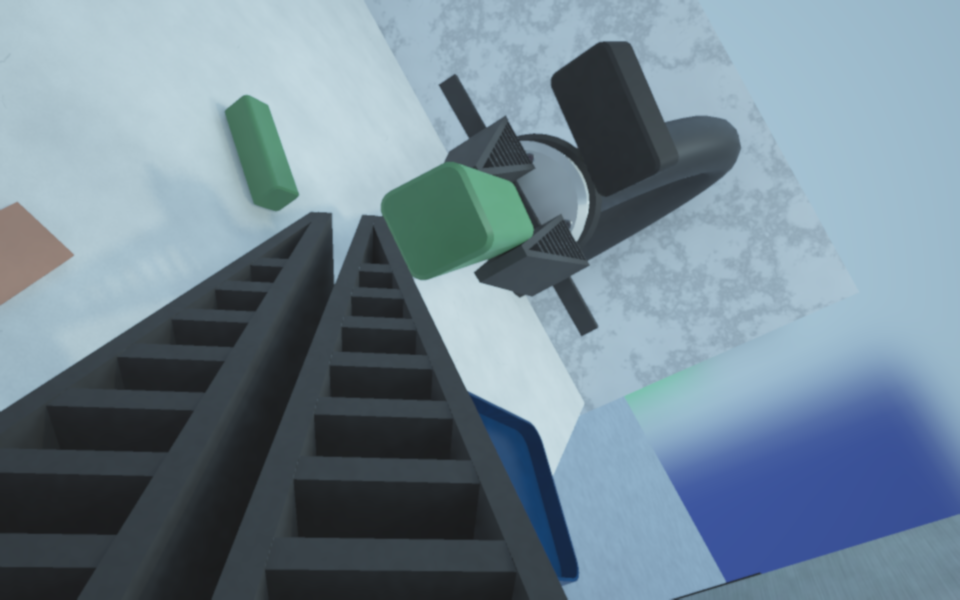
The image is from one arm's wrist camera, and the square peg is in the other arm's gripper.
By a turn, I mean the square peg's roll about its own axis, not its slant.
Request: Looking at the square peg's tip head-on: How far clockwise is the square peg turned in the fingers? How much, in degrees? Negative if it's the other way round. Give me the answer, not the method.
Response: 5
